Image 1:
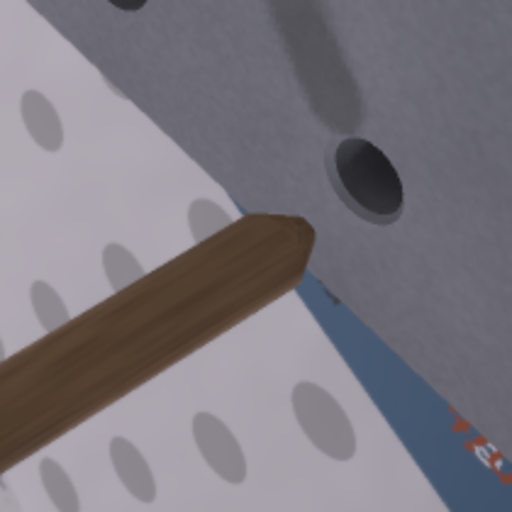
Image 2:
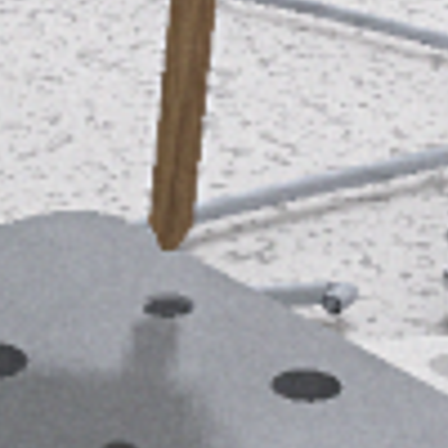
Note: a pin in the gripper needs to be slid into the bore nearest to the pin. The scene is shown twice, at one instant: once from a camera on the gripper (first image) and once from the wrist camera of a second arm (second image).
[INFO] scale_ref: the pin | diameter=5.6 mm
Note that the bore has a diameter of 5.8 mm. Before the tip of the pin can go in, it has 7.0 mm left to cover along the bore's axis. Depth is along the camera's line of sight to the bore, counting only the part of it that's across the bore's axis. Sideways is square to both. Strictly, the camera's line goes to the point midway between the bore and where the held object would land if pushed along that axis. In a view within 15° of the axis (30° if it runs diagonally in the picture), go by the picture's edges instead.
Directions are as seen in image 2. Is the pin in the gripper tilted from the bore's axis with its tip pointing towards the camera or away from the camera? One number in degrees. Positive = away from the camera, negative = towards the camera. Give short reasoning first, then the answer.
If it were straight, the pin would be seen about 67° from end-on
It's seen about 71° from end-on
Its tail end leans 71 - 67 = 4° away from the camera, so its tip points towards the camera
Answer: -4
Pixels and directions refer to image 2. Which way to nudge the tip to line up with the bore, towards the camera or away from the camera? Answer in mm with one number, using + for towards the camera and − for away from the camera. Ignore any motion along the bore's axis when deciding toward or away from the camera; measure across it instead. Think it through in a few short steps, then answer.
Image 2: tip at (168, 249), bore at (167, 305)
Image 1: tip at (304, 229), bore at (363, 178)
Let g be the gap along the axis, d the offset away from image 2's camera, and s the offset to the right in image 2
s ≈ 0.0 mm
In image 2 it looks 6.9 mm out along the axis: 0.91 g + 0.42 d = 6.9
In image 1 it looks 1.3 mm across the axis (down is positive): 0.98 d - 0.18 s = 1.3
Solving: g = 7.0 mm, d = 1.3 mm
Answer: +1.3
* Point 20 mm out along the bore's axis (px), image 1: (162, 277)
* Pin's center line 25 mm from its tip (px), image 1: (35, 395)
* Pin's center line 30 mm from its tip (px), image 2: (192, 10)
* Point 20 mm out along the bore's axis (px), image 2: (170, 153)
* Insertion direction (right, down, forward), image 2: [-0.03, 0.89, 0.46]
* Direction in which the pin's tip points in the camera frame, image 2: [-0.10, 0.92, 0.38]
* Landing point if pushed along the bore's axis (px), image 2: (167, 300)
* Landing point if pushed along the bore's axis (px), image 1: (371, 196)
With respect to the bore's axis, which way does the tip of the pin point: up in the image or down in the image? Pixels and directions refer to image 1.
Up
